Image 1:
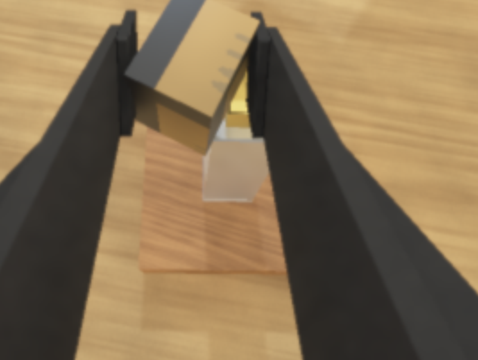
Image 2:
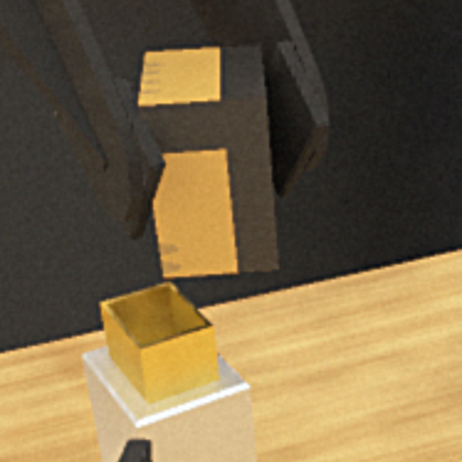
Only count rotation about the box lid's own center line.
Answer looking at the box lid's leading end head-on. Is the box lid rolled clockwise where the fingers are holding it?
No
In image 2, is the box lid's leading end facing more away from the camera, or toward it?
Away
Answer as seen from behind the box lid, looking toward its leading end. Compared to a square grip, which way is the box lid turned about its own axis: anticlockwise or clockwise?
Clockwise
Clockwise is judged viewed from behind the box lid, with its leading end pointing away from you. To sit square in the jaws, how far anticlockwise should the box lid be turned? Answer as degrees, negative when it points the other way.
26.0
